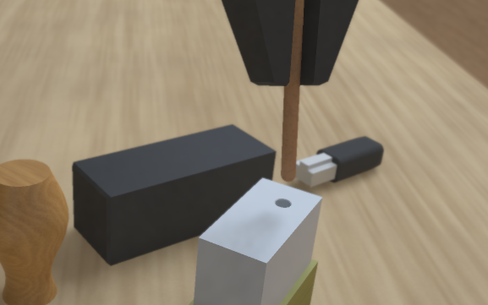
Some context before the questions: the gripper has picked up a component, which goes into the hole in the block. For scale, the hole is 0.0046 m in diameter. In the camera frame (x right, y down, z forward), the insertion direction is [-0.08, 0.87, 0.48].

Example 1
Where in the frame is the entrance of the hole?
(283, 203)
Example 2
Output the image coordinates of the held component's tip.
(288, 180)
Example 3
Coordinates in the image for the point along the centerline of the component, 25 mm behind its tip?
(291, 99)
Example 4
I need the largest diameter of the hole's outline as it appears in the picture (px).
16
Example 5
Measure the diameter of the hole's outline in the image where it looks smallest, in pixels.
8
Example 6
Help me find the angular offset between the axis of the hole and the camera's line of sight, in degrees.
60
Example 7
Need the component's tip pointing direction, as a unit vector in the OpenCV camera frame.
[0.02, 0.86, 0.51]
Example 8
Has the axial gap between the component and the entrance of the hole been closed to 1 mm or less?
no
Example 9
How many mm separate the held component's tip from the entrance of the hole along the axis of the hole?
8.1 mm
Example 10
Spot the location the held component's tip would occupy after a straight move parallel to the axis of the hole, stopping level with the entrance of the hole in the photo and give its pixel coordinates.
(284, 205)
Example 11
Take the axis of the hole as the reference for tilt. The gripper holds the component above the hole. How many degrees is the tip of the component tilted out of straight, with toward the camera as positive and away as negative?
-3°
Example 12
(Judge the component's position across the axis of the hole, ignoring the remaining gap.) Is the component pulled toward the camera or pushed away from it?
pulled
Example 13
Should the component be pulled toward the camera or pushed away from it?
pushed
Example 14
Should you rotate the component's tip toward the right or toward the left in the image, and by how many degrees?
Toward the left, 5°
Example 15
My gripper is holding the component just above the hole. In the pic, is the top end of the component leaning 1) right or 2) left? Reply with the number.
2
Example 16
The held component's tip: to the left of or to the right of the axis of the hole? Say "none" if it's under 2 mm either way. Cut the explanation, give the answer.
none
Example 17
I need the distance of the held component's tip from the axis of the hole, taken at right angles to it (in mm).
1.3
